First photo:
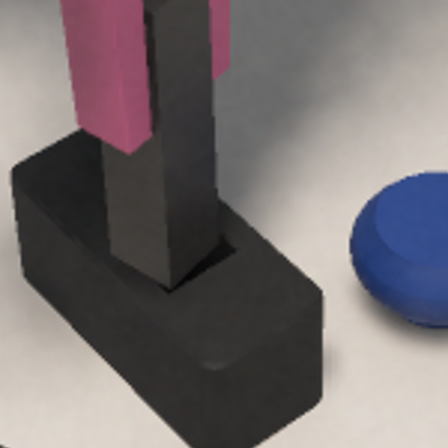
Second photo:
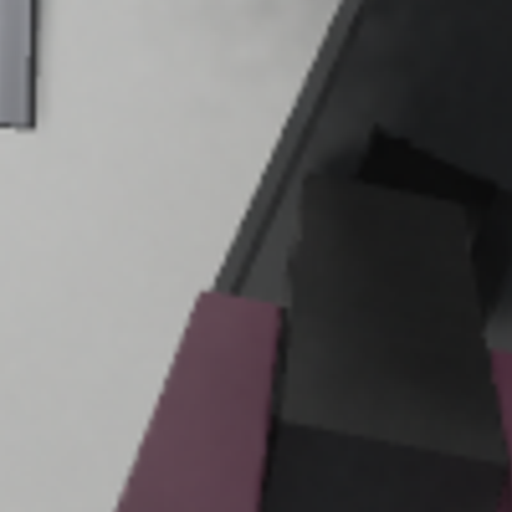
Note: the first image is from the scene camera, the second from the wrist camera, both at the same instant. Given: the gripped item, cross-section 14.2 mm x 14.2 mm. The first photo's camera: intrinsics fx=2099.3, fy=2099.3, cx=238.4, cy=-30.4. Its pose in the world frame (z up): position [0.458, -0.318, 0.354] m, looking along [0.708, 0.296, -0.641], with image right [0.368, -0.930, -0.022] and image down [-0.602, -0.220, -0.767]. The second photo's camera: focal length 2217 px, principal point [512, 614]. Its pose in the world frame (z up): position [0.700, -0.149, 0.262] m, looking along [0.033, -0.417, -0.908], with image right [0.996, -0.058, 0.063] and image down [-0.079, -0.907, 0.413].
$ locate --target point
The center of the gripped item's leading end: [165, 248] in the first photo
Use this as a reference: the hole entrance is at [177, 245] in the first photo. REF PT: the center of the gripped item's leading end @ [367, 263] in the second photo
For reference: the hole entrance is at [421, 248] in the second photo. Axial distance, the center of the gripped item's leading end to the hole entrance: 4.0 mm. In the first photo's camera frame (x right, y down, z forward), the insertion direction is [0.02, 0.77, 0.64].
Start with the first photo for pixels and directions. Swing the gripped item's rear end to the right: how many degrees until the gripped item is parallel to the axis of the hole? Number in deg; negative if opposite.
0

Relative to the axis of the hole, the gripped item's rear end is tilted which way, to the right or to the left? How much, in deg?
0°

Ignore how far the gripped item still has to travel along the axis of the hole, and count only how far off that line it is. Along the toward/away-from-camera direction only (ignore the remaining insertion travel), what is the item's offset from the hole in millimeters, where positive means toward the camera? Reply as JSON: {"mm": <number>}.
{"mm": 4.4}

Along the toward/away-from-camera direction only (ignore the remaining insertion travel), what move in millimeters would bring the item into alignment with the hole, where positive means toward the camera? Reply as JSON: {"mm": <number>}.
{"mm": -4.4}

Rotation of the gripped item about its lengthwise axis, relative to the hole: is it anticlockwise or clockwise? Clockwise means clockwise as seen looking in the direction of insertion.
Anticlockwise

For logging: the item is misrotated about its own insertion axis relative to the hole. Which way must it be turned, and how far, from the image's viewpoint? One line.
clockwise 13 degrees

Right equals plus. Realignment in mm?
2.2 mm

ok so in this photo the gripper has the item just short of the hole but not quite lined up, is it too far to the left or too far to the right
too far to the left
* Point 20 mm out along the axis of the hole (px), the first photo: [172, 169]
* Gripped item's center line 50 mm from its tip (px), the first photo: [152, 46]
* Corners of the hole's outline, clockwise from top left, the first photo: [116, 241], [184, 200], [237, 249], [168, 291]
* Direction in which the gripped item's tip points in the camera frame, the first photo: [0.02, 0.77, 0.64]
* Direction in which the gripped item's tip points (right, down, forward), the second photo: [-0.06, -0.41, 0.91]
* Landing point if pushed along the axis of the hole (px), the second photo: [367, 251]
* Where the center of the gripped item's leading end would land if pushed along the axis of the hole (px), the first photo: [166, 263]
